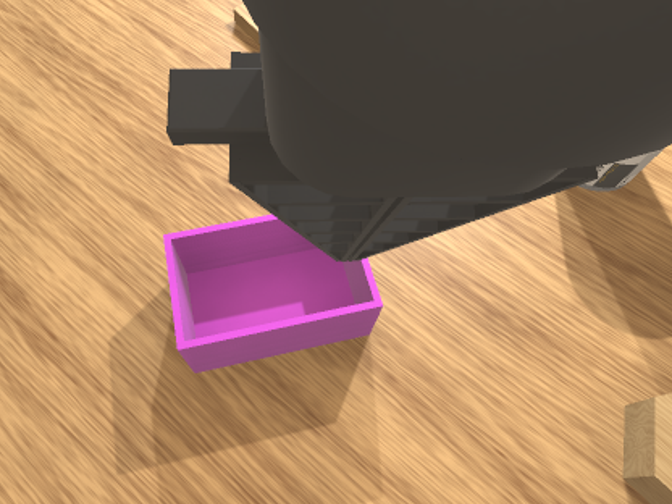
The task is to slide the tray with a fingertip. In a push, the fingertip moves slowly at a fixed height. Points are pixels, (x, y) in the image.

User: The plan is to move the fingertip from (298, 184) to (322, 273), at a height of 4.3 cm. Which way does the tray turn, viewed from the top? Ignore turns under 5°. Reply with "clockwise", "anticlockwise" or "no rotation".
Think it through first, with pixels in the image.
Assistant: In the image, it goes mostly down.
The center of mass is at (271, 290). Projected to the push's height, it's at (270, 275).
The push's line passes right of the center of mass.
Pushing down, right of the center of mass, turns it clockwise.
Answer: clockwise
